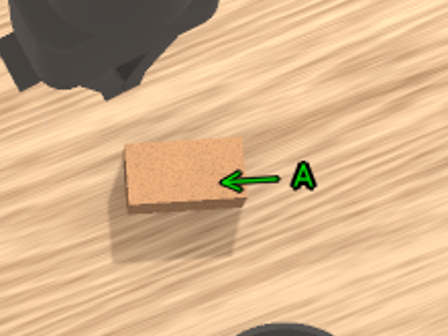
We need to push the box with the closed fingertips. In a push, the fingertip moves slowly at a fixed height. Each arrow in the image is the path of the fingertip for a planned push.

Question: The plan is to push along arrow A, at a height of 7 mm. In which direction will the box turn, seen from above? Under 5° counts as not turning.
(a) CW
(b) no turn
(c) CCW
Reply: b
